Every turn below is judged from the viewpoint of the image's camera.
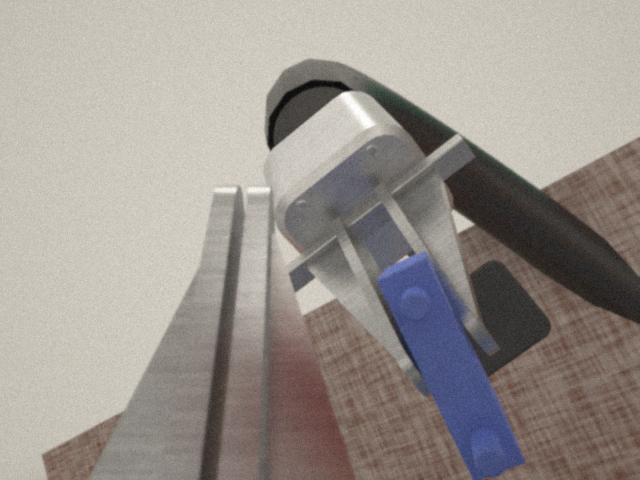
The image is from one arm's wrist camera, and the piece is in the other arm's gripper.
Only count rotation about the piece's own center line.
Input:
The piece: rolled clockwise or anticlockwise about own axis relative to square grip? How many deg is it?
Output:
11° clockwise
